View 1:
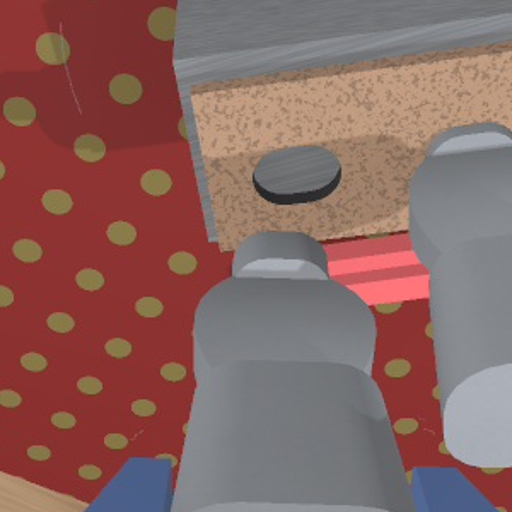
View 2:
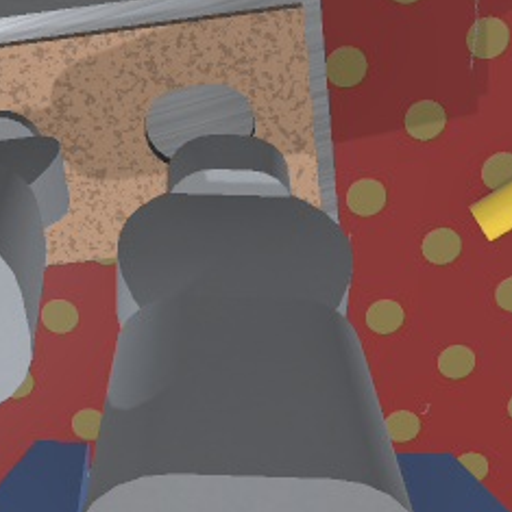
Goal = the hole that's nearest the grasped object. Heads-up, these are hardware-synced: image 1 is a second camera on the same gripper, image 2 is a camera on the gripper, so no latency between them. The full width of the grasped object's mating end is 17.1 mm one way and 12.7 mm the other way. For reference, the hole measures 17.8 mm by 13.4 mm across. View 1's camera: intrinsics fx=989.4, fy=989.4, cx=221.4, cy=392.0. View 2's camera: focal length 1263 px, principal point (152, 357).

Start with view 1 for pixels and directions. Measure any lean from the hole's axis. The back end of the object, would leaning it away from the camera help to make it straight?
Yes
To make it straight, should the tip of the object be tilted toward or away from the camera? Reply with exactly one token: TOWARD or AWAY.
TOWARD
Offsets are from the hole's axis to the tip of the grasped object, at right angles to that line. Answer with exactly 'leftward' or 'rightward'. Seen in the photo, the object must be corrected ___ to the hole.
rightward
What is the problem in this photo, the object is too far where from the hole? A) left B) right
A
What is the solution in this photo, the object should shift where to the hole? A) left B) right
B
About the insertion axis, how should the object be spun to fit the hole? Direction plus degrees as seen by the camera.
CCW 10°
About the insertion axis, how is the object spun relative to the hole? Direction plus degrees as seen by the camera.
CW 10°
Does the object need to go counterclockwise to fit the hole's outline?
Yes
